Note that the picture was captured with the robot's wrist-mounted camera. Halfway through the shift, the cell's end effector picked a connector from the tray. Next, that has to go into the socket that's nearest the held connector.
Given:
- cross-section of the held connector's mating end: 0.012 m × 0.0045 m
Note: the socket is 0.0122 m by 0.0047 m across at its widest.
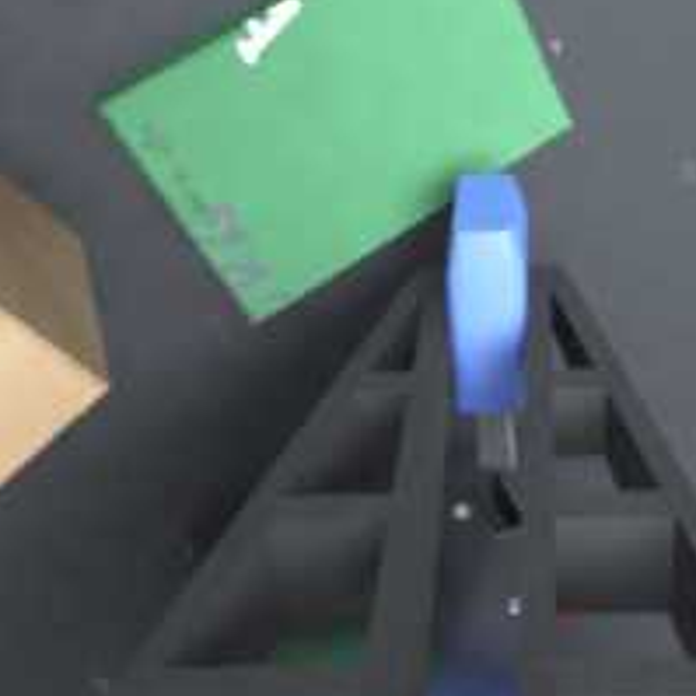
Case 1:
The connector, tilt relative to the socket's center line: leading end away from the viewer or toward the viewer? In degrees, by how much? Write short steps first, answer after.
If it were straight, the connector would be seen about 53° from end-on
It's seen about 44° from end-on
Its rear end leans 53 - 44 = 9° toward the viewer, so its leading end points away from the viewer
Final answer: 9° away
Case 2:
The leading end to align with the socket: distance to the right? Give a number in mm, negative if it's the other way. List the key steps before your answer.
Leading end at [496, 435], socket at [495, 501]
Gap along the axis ≈ 11.6 mm
Pushed straight in, it lands at [496, 501]
Its miss has a component of 0.5 px to the right
Scale that way ≈ 7.0 px/mm
Offset = 0.5 / 7.0 = 0.1 mm
Final answer: -0.1
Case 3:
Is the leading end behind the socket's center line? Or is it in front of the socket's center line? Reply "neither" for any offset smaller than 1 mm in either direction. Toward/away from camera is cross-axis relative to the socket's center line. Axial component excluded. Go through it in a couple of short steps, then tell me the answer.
Leading end at [496, 435], socket at [495, 501]
Gap along the axis ≈ 11.6 mm
Pushed straight in, it lands at [496, 501]
Its miss has a component of 0.3 px toward the viewer
Scale that way ≈ 4.76 px/mm
Offset = 0.3 / 4.76 = 0.1 mm
Final answer: neither
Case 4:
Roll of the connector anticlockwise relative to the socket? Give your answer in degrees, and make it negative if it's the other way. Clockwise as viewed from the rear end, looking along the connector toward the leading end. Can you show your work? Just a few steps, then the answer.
Across its leading end, its midline runs from [480, 435] to [513, 434]
Matched to the socket, that would run from [481, 440] to [511, 429]
So it's rolled about 25° clockwise
Final answer: -25
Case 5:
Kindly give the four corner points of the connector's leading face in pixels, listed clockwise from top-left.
[482, 404], [513, 403], [512, 468], [478, 468]
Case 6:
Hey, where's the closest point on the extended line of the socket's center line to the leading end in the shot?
[496, 434]
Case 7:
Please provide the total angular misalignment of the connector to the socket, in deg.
9
